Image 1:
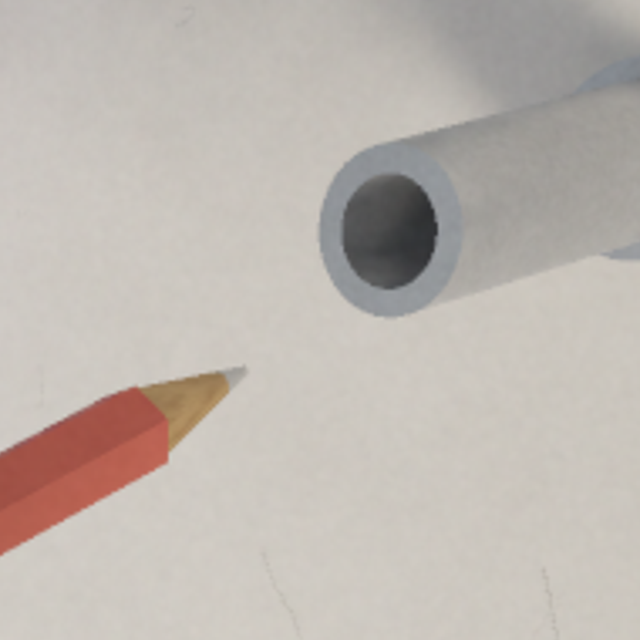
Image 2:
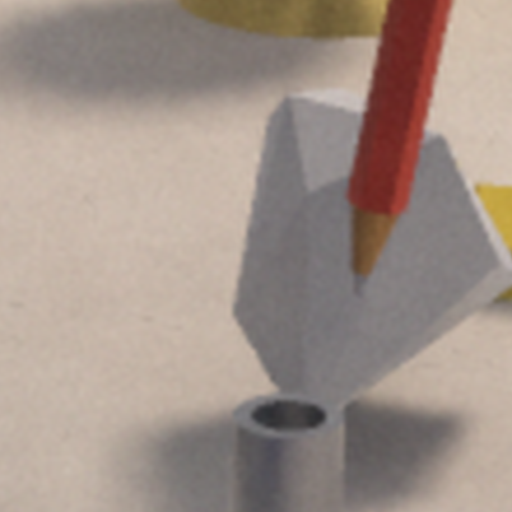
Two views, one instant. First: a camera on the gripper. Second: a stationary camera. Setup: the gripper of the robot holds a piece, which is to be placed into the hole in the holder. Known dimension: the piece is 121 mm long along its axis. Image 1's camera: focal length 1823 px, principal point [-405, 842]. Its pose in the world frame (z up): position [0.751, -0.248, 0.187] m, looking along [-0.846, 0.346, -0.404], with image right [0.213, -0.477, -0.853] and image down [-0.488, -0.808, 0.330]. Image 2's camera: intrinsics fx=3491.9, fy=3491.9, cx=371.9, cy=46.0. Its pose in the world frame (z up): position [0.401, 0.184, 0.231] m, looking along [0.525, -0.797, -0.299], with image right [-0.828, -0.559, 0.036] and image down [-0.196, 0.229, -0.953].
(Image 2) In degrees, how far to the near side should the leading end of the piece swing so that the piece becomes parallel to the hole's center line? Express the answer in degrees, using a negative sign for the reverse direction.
0
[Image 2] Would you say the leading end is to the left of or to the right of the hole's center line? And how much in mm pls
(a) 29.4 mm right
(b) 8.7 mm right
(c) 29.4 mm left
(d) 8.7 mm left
b
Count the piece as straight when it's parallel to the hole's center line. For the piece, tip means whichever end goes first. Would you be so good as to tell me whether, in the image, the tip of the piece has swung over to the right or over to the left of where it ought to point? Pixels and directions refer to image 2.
It has swung 9° over to the left.
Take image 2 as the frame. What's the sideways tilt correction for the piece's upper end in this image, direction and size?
Left, 9°
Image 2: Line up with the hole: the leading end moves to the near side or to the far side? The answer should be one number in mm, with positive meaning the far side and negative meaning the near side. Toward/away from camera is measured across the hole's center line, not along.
-0.4
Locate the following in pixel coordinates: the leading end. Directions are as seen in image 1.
[244, 370]
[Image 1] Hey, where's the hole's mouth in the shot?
[388, 231]
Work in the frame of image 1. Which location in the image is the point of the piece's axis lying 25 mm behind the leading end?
[37, 483]
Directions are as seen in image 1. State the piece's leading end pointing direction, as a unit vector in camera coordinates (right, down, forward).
[0.82, -0.47, 0.32]
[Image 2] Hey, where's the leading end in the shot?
[356, 294]
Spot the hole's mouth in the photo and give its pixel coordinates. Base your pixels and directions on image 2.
[288, 415]
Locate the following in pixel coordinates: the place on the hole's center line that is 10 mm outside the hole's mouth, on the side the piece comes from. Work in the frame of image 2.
[290, 348]
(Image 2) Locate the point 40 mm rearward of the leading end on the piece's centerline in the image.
[416, 18]
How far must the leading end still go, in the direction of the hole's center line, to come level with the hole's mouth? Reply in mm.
17.9 mm
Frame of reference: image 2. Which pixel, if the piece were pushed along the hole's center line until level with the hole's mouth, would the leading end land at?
[352, 416]
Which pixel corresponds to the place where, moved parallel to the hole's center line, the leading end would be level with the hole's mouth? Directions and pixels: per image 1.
[380, 327]
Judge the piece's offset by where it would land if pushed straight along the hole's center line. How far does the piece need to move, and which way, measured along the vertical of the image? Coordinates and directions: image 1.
8.2 mm toward the top
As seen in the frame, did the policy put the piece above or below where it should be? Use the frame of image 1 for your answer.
Below
